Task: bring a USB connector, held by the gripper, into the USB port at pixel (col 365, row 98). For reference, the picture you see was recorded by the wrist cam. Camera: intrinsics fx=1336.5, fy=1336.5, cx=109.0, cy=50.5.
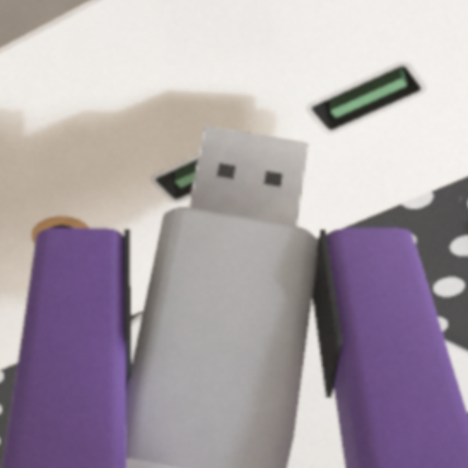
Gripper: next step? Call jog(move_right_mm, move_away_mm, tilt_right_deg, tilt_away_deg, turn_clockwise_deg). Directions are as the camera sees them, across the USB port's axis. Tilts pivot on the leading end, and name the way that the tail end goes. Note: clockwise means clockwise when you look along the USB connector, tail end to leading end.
jog(13.5, 3.9, 14, -9, -35)
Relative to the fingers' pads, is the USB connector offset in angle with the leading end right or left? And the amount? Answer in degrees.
right, 12°
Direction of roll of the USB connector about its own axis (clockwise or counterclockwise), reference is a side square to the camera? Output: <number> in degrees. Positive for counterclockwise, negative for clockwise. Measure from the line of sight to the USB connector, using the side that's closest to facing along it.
1
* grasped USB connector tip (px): x=255, y=143
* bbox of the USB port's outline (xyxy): [309, 63, 423, 131]
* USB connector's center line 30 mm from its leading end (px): x=214, y=387
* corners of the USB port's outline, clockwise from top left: x=309, y=107, x=404, y=63, x=423, y=89, x=329, y=131
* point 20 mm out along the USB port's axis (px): x=391, y=226
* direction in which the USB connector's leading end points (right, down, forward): [0.20, -0.79, 0.58]
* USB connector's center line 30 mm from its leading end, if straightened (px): x=280, y=364
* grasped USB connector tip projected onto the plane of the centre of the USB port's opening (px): x=249, y=92
